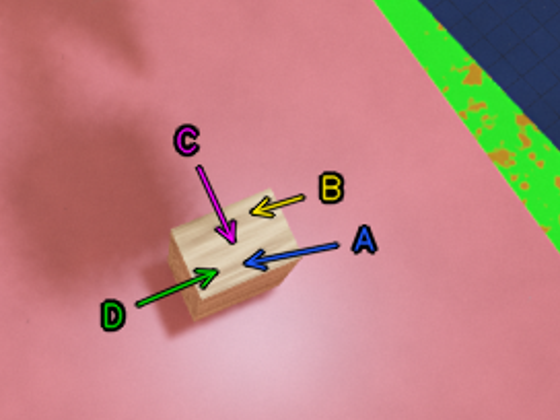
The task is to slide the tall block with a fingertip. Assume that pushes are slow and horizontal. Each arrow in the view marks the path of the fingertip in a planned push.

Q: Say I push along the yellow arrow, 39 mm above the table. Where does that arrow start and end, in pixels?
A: From (302, 197) to (253, 212)

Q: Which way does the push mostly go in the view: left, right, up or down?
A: left

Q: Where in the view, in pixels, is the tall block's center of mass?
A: (229, 259)

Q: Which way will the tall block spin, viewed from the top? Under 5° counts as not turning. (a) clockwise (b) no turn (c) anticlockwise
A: c
